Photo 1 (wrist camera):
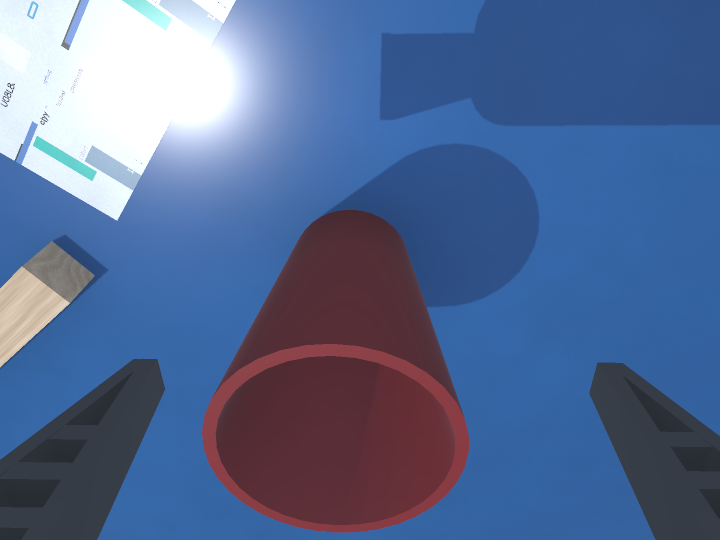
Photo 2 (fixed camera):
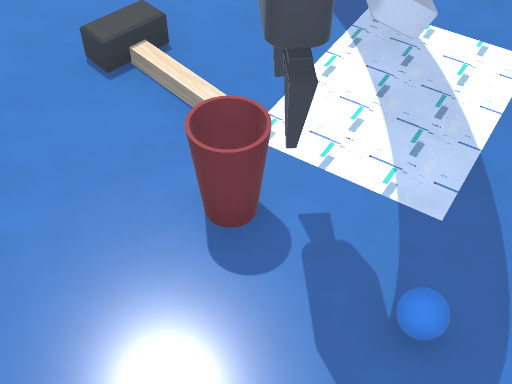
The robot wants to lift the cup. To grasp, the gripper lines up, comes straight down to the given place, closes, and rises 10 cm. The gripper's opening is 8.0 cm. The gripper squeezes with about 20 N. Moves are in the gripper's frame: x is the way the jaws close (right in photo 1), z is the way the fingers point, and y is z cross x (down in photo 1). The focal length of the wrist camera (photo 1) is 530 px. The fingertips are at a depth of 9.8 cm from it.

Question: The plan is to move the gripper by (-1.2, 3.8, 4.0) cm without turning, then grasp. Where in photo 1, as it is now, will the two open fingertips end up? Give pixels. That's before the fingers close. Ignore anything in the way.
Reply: (196, 384) and (474, 387)

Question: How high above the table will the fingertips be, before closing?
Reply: 8.2 cm

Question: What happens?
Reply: It's held firmly, and lifts cleanly.
